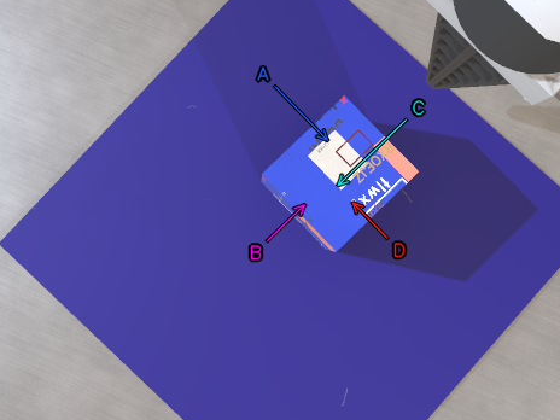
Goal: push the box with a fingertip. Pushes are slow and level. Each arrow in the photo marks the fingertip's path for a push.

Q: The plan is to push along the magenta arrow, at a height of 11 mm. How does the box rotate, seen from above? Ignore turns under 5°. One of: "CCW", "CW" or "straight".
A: straight
